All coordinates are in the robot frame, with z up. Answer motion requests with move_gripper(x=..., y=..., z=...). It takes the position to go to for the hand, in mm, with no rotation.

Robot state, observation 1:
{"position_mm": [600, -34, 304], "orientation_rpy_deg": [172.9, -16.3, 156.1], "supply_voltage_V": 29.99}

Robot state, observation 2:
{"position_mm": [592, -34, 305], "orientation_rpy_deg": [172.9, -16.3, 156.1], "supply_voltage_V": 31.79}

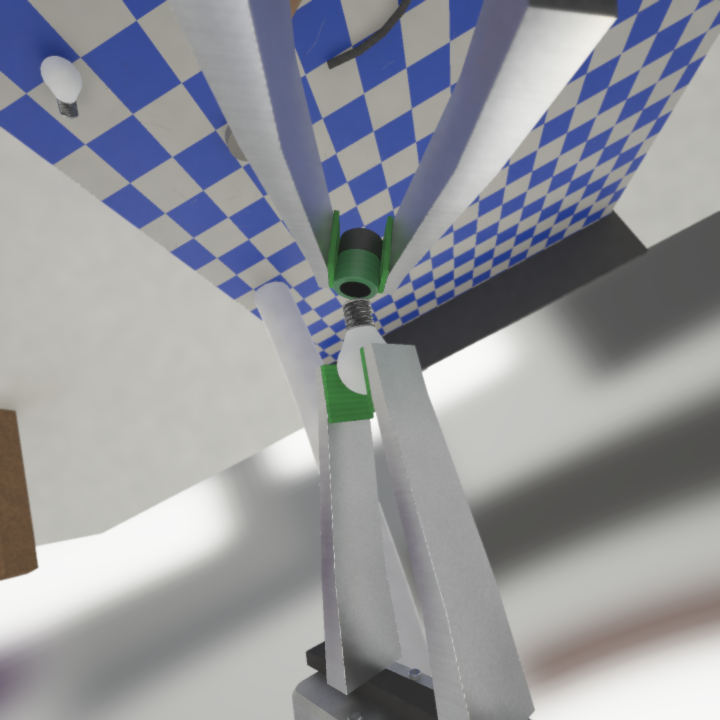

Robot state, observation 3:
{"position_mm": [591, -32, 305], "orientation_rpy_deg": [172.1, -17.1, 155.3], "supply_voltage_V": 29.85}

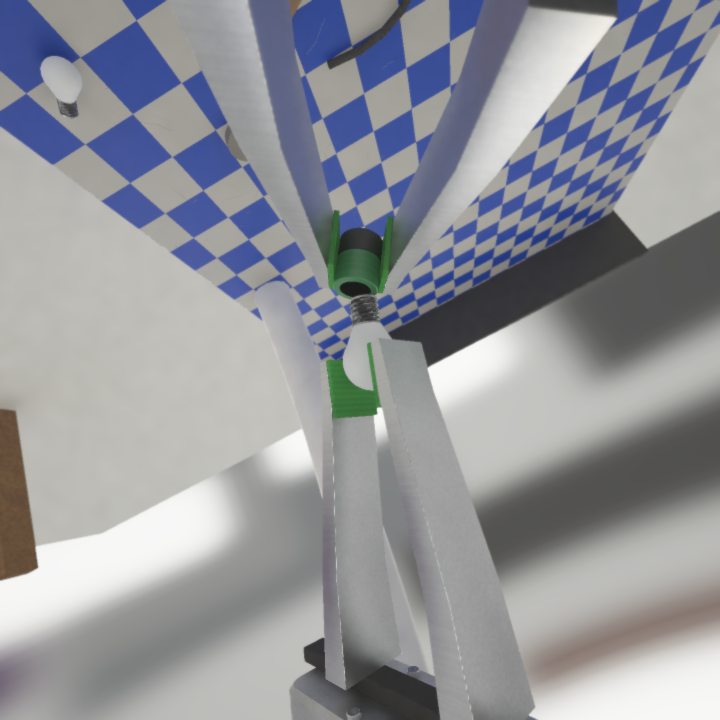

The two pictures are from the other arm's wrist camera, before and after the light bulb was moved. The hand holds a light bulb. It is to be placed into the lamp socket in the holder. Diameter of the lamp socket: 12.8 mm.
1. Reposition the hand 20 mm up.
move_gripper(x=591, y=-32, z=325)

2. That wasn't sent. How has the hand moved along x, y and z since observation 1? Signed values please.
[-9, 2, 1]

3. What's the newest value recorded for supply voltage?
29.85 V
